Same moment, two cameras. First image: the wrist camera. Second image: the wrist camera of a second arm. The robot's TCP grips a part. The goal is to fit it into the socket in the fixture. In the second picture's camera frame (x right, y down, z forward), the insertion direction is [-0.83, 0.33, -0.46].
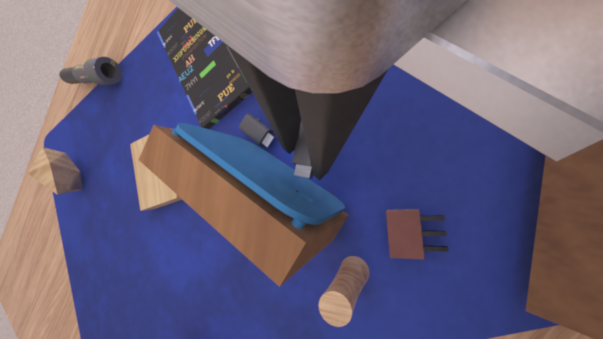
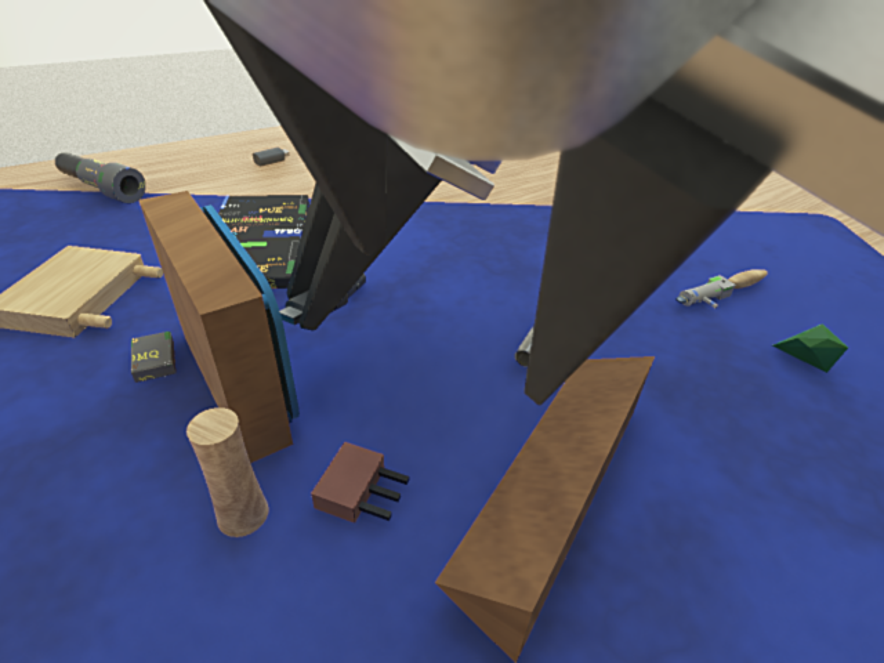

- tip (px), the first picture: (303, 177)
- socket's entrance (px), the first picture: (304, 195)
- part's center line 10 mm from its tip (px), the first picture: (307, 156)
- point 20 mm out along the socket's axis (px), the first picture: (325, 159)
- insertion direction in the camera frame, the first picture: [-0.48, 0.86, 0.16]
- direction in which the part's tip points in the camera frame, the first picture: [-0.21, 0.97, -0.07]
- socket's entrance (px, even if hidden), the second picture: (273, 332)
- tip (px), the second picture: (286, 318)
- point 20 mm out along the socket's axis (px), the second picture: (322, 315)
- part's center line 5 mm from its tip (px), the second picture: (296, 313)
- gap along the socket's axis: 7.3 mm
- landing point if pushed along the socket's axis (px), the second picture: (268, 324)
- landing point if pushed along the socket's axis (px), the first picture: (295, 189)
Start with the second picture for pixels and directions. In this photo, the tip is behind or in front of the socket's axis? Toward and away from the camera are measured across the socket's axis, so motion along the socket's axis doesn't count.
behind
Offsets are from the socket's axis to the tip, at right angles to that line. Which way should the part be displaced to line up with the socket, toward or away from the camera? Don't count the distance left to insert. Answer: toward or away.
toward
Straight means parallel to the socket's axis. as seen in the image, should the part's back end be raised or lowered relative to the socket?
it should be lowered.
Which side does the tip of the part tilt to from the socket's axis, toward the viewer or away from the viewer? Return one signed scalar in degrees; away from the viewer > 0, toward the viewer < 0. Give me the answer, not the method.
-20
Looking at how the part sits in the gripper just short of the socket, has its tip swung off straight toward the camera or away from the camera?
Its tip has swung 20° toward the camera.
